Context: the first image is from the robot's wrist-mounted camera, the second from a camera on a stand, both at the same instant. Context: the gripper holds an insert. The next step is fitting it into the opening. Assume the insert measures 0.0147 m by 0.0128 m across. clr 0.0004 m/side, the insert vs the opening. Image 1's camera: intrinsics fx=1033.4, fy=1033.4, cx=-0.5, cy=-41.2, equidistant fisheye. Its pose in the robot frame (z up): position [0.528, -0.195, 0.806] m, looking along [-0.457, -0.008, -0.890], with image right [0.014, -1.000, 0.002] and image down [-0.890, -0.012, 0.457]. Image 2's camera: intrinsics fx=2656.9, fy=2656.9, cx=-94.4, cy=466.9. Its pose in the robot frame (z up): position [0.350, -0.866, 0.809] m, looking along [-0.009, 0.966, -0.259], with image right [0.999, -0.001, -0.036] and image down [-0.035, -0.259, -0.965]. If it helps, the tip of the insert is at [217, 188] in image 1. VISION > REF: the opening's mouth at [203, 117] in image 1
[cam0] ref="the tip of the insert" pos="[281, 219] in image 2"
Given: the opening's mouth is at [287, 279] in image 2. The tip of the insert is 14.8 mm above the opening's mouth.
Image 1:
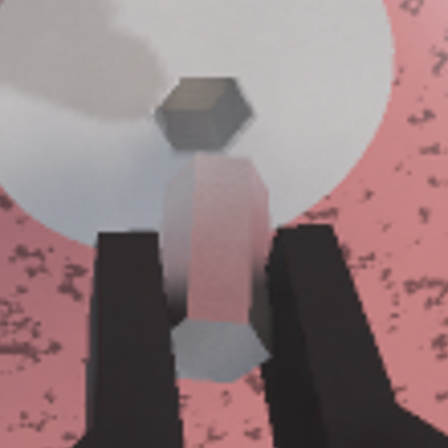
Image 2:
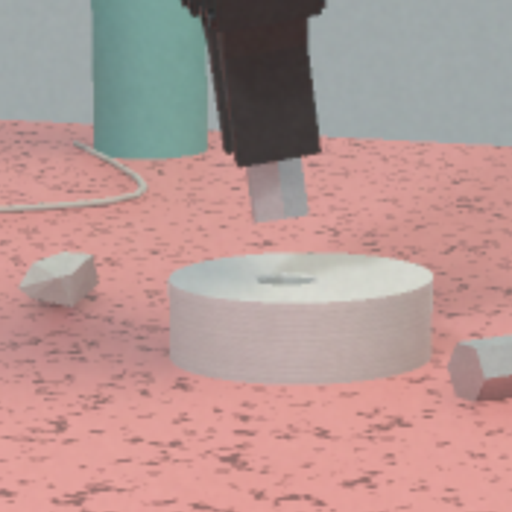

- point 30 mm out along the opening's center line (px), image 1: [241, 255]
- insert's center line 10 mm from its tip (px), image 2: [275, 178]
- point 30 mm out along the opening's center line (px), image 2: [287, 156]
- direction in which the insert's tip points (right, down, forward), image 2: [0.15, 0.99, 0.08]
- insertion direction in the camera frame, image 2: [0.04, 0.97, 0.26]
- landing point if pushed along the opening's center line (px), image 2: [281, 279]
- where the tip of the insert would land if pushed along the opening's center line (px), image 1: [200, 125]

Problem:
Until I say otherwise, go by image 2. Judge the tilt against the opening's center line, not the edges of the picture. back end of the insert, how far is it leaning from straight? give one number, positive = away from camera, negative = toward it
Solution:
+9.4°

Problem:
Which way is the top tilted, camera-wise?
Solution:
Away from the camera.

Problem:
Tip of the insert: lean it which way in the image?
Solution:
Left

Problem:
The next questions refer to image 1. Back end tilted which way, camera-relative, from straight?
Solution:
Away from the camera.

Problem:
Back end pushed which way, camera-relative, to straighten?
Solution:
Toward the camera.
